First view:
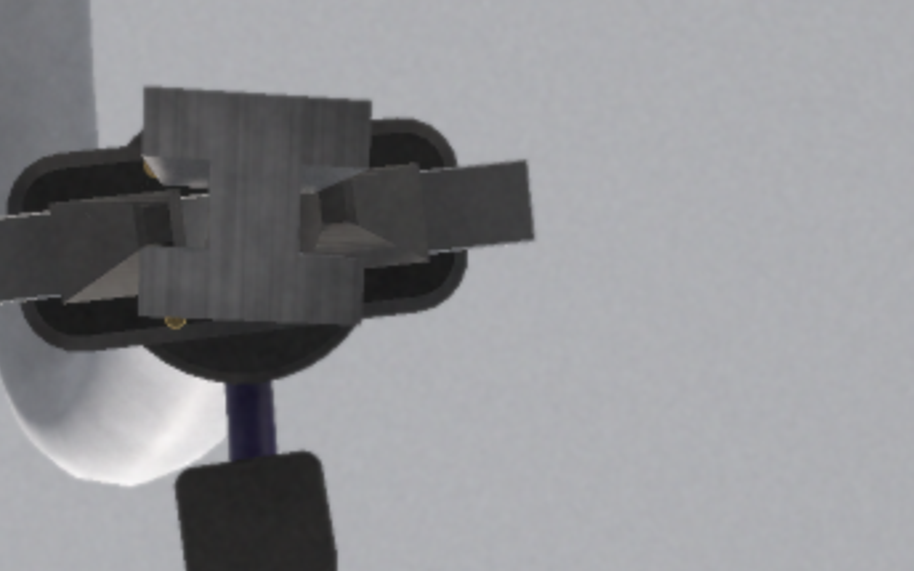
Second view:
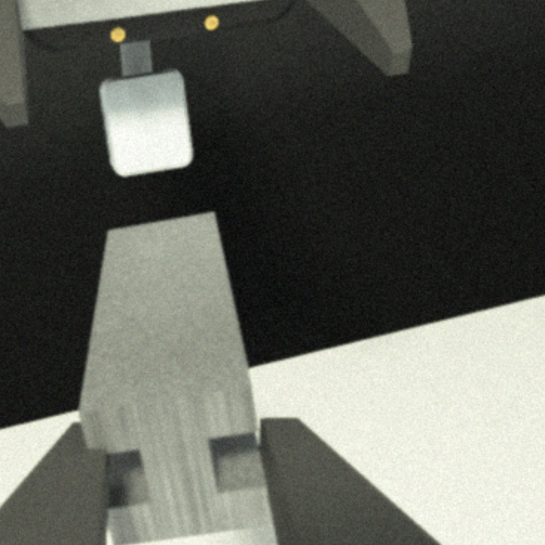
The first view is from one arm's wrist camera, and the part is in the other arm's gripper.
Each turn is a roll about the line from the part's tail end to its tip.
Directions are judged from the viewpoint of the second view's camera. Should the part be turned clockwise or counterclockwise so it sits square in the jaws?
Clockwise
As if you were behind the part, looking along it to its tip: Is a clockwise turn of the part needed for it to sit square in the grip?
Yes
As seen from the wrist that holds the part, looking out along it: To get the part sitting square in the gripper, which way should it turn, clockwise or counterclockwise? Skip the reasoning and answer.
Clockwise
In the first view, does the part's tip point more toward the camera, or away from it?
Toward
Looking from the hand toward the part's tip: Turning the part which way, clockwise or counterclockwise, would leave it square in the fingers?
Clockwise
